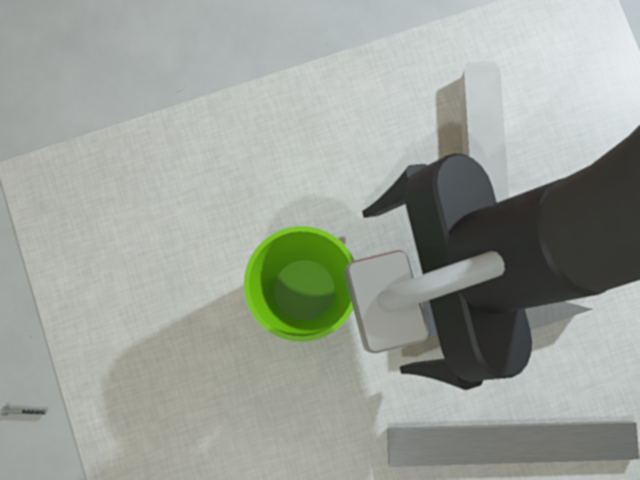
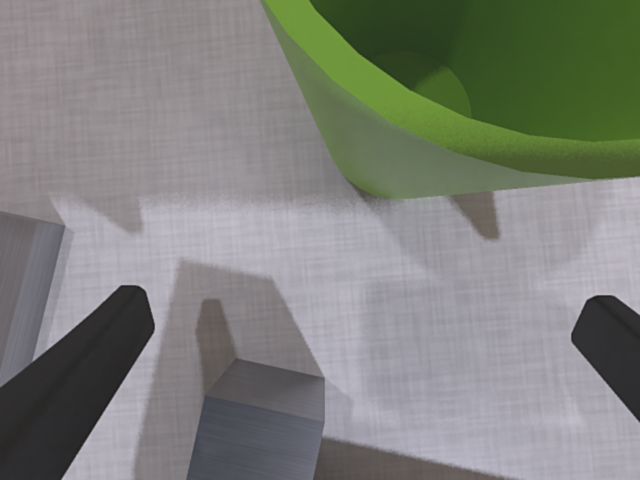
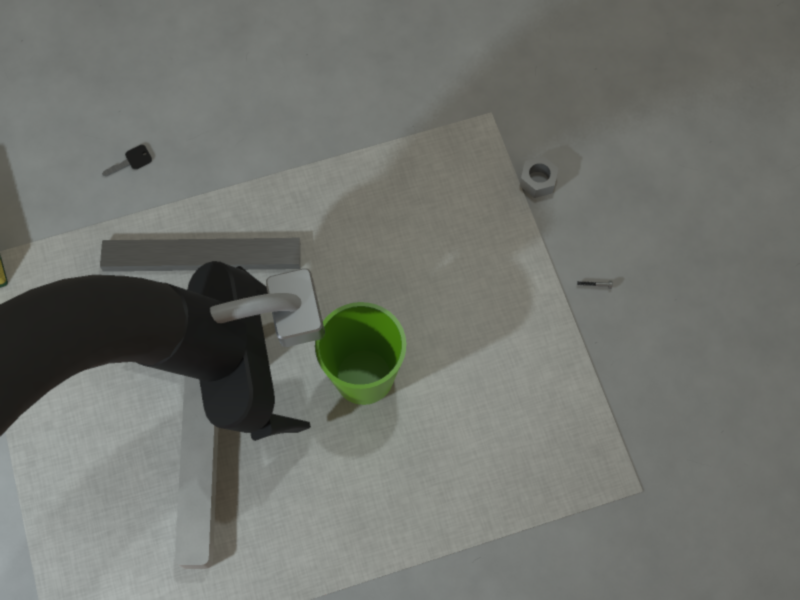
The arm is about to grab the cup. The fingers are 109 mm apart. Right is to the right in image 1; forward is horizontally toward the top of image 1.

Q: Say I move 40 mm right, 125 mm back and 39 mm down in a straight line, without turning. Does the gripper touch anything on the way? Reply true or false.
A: true
